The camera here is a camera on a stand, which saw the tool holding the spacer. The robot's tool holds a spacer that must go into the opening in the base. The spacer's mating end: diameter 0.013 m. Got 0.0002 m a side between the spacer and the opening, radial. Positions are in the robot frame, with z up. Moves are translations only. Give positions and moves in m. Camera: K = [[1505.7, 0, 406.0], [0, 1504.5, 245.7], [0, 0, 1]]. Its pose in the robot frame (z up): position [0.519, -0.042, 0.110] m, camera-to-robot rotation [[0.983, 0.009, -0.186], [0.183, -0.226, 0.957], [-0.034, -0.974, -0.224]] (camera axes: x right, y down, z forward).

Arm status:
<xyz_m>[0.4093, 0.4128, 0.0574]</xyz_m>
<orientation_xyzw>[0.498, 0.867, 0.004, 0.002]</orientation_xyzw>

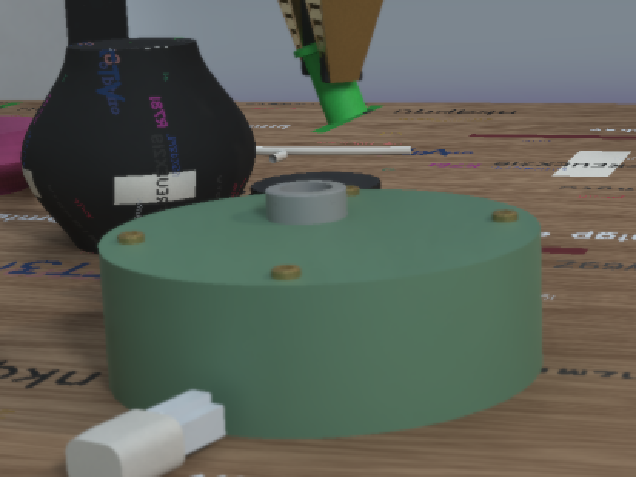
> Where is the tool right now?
[0.4093, 0.4128, 0.0574]
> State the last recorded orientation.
[0.498, 0.867, 0.004, 0.002]
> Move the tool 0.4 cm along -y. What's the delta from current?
[0.0000, -0.0040, 0.0000]
